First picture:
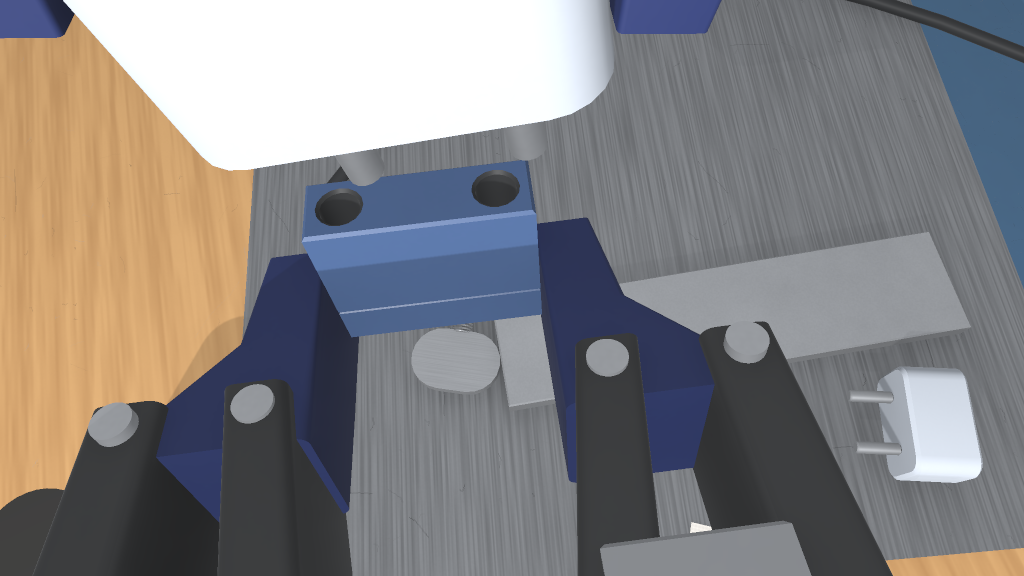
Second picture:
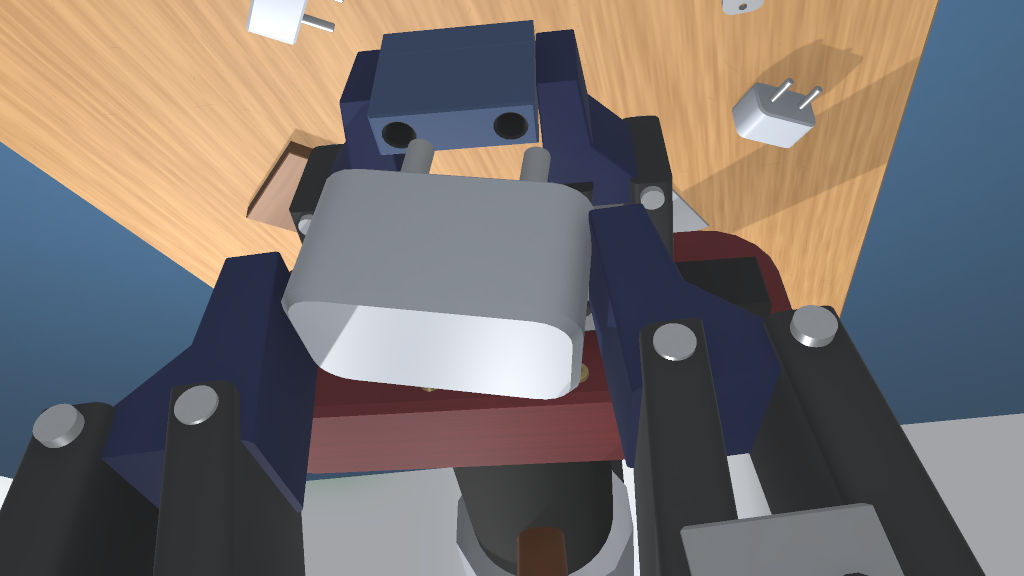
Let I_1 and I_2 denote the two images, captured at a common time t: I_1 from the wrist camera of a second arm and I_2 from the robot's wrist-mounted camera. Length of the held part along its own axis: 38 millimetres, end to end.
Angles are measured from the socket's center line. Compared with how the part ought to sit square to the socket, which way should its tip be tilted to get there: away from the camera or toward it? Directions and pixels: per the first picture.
Toward it
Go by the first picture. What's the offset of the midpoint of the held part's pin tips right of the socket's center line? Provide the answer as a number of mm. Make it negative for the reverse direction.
4
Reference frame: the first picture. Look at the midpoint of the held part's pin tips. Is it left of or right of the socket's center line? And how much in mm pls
right, 4 mm
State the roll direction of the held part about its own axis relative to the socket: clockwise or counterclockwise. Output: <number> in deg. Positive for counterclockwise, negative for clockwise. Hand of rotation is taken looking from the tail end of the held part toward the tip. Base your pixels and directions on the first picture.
-4
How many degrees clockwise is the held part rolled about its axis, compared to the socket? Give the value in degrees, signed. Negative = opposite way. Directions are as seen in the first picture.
4
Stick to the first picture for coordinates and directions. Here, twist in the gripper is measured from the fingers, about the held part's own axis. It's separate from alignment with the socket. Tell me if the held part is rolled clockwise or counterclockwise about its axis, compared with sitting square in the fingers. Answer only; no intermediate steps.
clockwise
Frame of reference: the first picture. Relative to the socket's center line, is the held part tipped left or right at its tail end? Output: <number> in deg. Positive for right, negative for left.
-8
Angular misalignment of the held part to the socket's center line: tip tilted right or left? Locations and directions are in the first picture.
right
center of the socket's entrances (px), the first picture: [417, 197]
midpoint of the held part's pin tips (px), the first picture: [447, 160]
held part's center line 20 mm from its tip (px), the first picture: [387, 20]
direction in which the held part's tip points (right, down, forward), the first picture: [0.19, 0.48, 0.86]
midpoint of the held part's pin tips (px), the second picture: [479, 150]
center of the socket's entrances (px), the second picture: [454, 130]
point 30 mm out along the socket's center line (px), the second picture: [442, 270]
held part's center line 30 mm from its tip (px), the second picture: [445, 304]
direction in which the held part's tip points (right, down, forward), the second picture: [0.13, -0.82, 0.55]
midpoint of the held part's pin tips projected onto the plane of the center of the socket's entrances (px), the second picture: [480, 127]
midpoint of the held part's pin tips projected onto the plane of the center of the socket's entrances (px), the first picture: [453, 192]
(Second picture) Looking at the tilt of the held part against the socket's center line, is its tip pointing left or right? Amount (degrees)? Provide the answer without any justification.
right, 7°
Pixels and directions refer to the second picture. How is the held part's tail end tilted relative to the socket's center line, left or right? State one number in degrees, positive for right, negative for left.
-7
